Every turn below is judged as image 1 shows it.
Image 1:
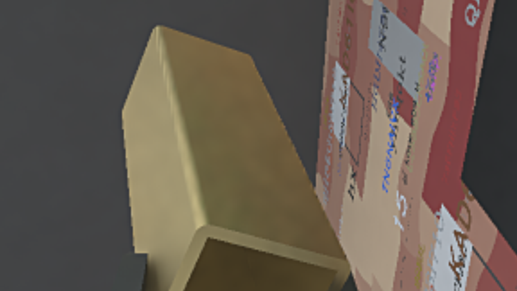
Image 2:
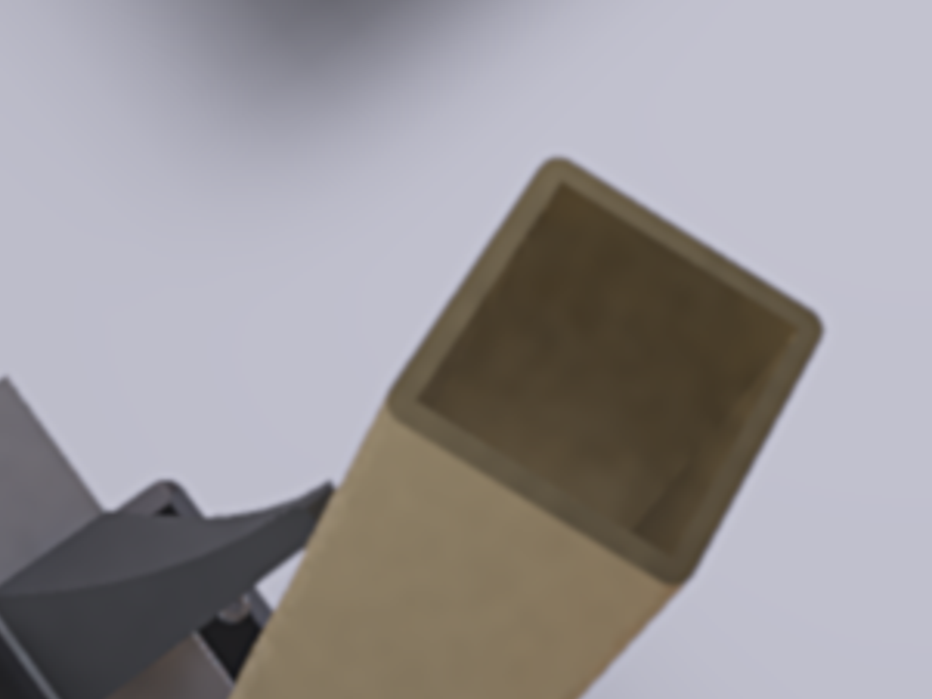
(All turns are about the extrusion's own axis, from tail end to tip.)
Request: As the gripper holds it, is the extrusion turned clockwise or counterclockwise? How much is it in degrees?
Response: clockwise, 19.5 deg
